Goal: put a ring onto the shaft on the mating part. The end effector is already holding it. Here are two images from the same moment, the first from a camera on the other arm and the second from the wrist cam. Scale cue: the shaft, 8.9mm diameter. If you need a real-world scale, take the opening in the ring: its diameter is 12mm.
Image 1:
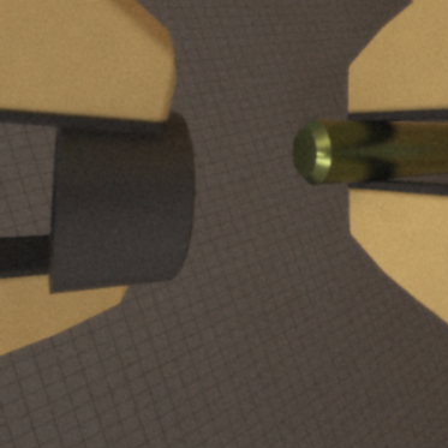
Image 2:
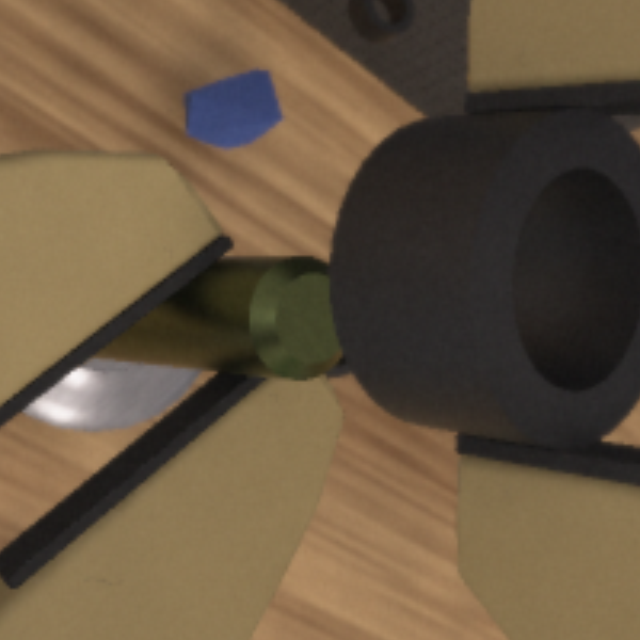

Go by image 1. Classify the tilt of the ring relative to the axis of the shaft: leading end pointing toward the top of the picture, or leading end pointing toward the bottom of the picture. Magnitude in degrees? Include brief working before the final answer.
Leading end at (172, 194)
10 mm back along its center line: (58, 194)
If it were straight, that would be at (58, 203)
The difference has a component of 8.9 px toward the top of the picture
At about 10.58 px/mm, that's 8.9 / 10.58 = 0.8 mm
Its rear end leans asin(0.8 / 10) = 5° that way, so its leading end points toward the bottom of the picture
So: down, 5°
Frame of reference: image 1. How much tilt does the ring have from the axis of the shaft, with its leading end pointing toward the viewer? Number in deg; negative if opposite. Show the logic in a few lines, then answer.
If it were straight, the ring would be seen about 76° from end-on
It's seen about 77° from end-on
Its rear end leans 77 - 76 = 1° away from the viewer, so its leading end points toward the viewer
So: 1
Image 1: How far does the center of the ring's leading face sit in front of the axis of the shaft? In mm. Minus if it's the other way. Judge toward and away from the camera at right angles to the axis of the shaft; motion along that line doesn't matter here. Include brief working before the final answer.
Image 1: leading end at (172, 194), shaft at (304, 152)
Image 2: leading end at (442, 273), shaft at (314, 318)
Let g be the gap along the axis, d the offset away from image 1's camera, and s the offset downward in image 1
s ≈ 4.2 mm
In image 1 it looks 14.3 mm out along the axis: 0.86 g + 0.5 d - 0.02 s = 14.3
In image 2 it looks -3.0 mm across the axis (down is positive): -0.73 d - 0.68 s = -3.0
Solving: g = 16.6 mm, d = 0.2 mm
So: -0.2
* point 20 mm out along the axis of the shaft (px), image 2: (517, 328)
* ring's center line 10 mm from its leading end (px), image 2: (579, 280)
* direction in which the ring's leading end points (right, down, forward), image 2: [-0.79, -0.06, 0.62]
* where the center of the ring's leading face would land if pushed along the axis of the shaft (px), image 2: (281, 272)
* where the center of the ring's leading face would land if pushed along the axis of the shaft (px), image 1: (305, 184)
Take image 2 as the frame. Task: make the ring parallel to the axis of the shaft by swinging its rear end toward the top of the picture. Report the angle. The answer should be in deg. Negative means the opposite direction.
2
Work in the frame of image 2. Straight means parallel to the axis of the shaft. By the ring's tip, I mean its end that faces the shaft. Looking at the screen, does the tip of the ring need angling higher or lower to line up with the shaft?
Lower
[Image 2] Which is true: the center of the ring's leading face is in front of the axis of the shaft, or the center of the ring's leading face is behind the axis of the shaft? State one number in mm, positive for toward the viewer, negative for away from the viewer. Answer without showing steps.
2.8
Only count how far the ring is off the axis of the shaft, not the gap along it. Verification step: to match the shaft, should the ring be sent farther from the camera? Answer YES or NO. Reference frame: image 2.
YES
